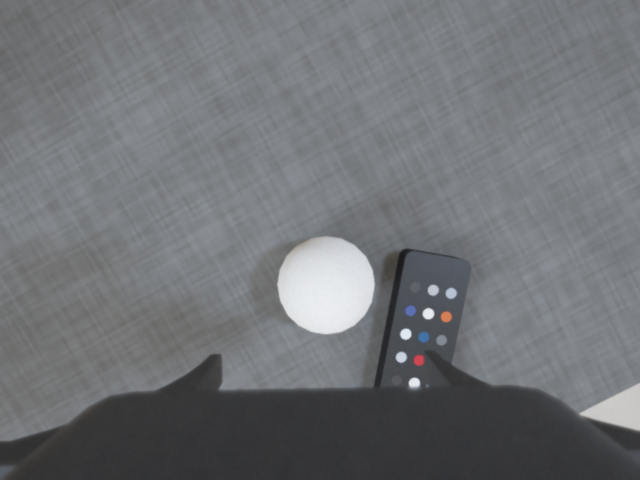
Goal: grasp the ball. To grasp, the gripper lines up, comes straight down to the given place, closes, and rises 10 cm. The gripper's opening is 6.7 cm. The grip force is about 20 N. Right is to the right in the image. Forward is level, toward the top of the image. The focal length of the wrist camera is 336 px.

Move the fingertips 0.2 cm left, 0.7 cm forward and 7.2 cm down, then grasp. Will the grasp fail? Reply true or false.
true

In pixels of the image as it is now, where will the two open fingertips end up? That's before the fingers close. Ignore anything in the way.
(257, 295) and (379, 293)

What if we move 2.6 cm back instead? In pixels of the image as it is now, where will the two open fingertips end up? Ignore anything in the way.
(224, 441) and (421, 437)

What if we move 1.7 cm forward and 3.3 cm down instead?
(243, 294) and (400, 292)

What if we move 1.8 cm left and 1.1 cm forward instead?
(167, 335) and (369, 331)
